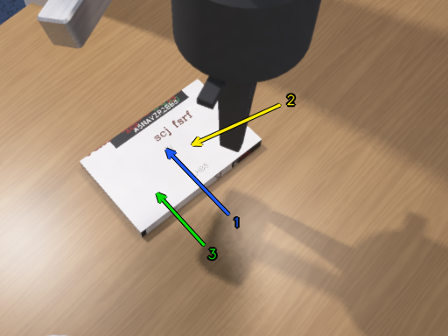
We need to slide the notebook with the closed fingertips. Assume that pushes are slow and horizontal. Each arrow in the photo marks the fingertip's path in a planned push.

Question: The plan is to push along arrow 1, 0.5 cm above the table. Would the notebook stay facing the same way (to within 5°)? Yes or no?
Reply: Yes
